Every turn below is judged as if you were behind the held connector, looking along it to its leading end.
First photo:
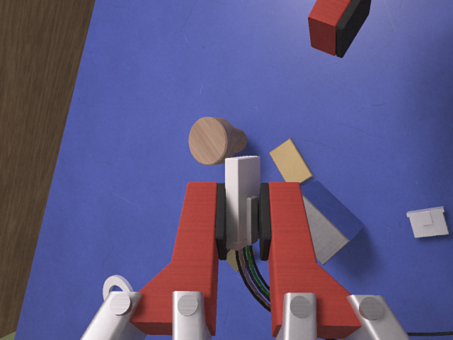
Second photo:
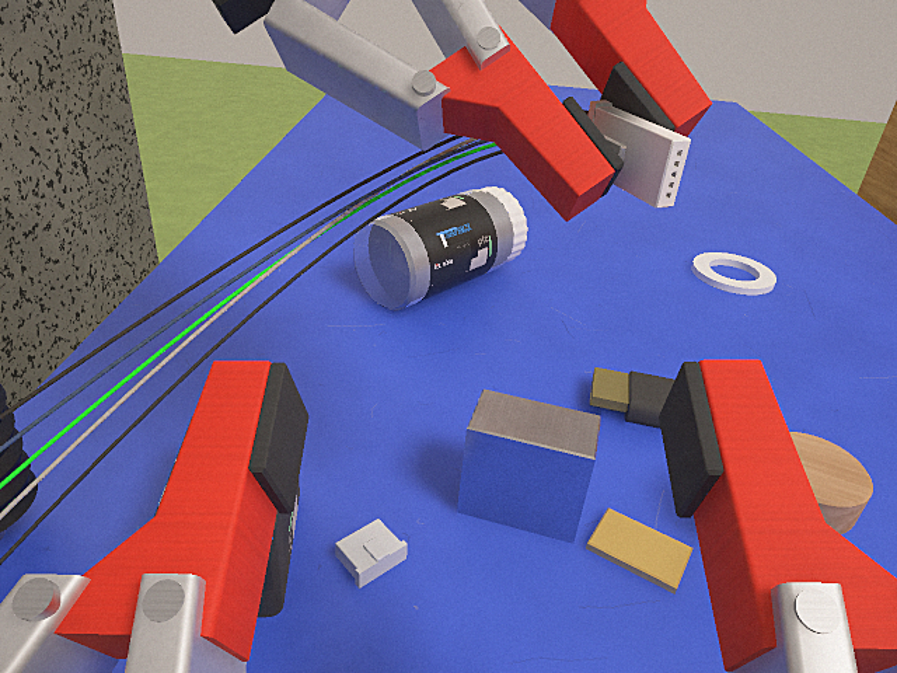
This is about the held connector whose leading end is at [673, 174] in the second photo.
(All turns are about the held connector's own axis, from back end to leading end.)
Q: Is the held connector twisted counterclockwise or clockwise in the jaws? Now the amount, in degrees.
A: 31° counterclockwise
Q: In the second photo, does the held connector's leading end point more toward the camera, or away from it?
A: Toward
